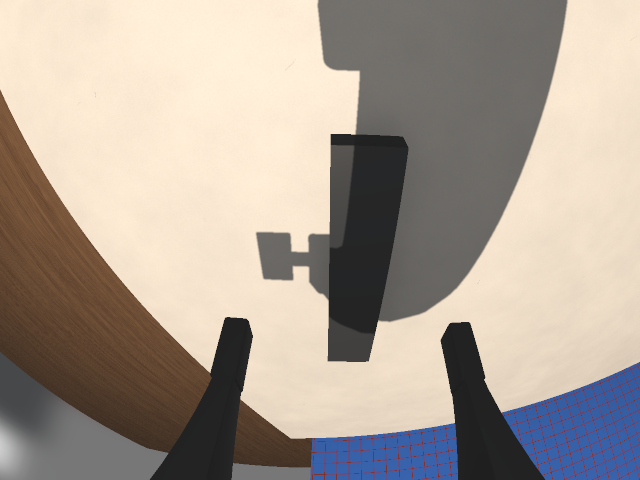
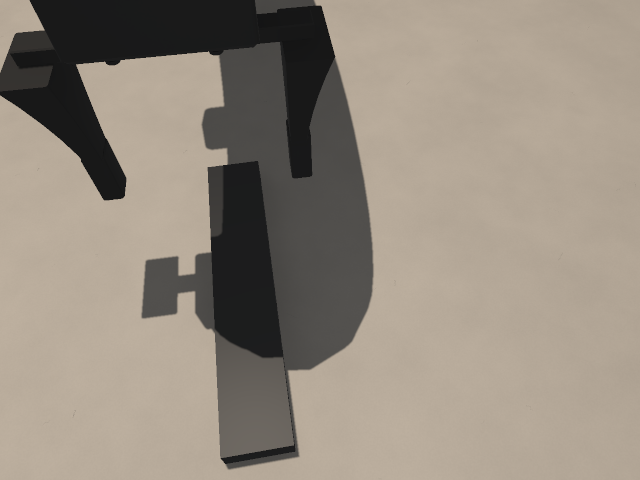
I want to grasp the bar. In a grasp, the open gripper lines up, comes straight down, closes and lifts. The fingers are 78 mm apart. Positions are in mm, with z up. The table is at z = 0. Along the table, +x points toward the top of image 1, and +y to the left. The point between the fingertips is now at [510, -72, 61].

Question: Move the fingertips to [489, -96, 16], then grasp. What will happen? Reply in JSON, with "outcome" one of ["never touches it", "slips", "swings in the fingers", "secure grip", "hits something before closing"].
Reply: {"outcome": "never touches it"}

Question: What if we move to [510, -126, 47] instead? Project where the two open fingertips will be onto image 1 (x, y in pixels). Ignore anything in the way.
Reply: [385, 304] and [536, 300]

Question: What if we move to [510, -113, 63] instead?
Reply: [356, 337] and [528, 330]

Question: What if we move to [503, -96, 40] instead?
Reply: [315, 303] and [477, 303]

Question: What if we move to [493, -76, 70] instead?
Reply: [265, 368] and [446, 369]

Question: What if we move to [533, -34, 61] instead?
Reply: [148, 284] and [359, 296]

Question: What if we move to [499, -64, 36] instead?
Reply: [249, 297] and [412, 302]

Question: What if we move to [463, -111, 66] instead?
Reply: [343, 391] and [485, 384]

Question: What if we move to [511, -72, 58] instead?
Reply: [251, 322] and [443, 326]
